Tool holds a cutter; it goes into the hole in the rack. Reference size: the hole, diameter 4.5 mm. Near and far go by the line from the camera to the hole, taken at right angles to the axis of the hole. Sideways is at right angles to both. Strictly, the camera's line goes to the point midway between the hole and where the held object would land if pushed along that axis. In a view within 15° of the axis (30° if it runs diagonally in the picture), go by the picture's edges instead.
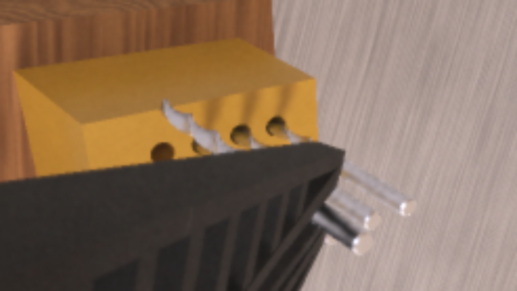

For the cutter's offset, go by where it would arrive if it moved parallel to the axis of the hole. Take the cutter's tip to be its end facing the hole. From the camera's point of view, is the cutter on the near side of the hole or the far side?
The near side.
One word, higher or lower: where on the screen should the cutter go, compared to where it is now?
lower
